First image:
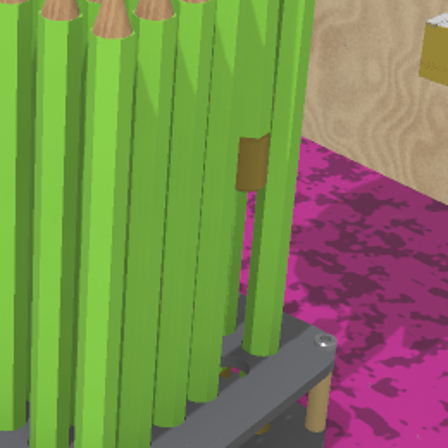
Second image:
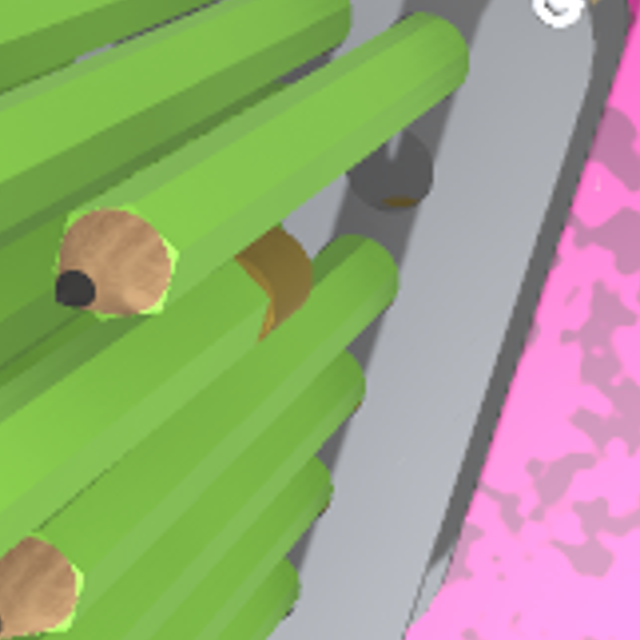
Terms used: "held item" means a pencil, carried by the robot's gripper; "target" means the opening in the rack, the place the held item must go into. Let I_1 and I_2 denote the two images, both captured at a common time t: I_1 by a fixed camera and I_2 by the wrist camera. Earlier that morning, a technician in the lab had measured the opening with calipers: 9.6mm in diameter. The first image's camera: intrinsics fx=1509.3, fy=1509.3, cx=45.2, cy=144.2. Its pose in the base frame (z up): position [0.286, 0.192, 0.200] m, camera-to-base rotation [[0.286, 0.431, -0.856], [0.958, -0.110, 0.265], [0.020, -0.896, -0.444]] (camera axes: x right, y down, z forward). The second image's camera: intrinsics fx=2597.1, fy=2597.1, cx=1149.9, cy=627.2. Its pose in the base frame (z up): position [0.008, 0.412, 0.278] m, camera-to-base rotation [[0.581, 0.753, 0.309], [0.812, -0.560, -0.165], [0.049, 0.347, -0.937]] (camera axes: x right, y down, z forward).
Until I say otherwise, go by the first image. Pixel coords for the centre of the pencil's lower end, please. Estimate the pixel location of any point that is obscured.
(246, 185)
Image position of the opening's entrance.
(230, 367)
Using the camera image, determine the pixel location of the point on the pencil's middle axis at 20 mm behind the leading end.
(251, 105)
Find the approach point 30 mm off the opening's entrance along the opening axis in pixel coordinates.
(239, 260)
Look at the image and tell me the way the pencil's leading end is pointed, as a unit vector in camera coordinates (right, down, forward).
[0.00, 0.90, 0.44]
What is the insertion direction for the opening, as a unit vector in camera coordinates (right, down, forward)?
[-0.02, 0.90, 0.44]
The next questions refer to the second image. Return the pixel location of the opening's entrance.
(389, 169)
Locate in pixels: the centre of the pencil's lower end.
(266, 269)
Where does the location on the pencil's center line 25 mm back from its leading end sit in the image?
(177, 336)
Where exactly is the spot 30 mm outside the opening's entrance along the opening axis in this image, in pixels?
(320, 224)
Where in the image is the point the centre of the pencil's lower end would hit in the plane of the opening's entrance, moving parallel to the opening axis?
(389, 170)
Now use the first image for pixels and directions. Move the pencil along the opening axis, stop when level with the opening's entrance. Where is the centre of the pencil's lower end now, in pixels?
(230, 367)
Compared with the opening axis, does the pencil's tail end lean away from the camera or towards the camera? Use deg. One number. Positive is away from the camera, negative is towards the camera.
0
